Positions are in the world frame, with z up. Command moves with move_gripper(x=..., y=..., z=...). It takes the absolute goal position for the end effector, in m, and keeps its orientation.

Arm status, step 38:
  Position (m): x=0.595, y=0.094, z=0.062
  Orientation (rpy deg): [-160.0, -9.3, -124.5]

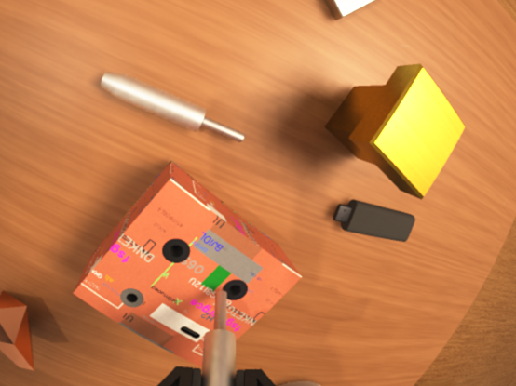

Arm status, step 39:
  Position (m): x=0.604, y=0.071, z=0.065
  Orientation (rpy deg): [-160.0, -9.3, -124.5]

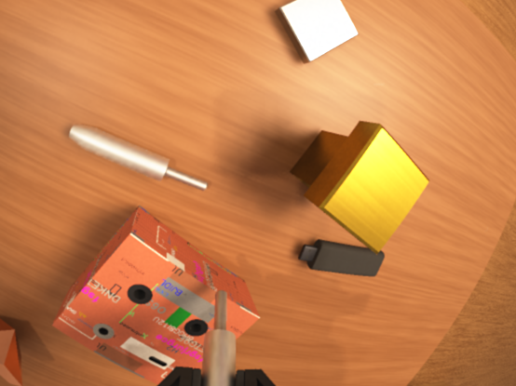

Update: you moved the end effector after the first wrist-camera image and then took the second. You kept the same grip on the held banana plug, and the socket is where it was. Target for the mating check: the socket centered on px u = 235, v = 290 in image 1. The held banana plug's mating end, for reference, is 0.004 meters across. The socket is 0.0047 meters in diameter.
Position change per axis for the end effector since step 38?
x=0.009, y=-0.023, z=0.003
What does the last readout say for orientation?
[-160.0, -9.3, -124.5]
